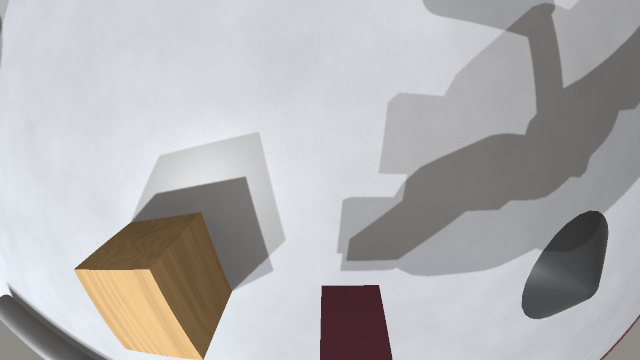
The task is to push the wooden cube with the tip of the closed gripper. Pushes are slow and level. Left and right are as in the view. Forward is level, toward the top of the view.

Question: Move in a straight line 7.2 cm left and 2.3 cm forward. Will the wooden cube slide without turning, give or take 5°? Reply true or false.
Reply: false

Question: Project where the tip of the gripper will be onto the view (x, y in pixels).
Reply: (166, 233)

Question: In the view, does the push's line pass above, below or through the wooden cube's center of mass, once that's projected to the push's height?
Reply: Above it
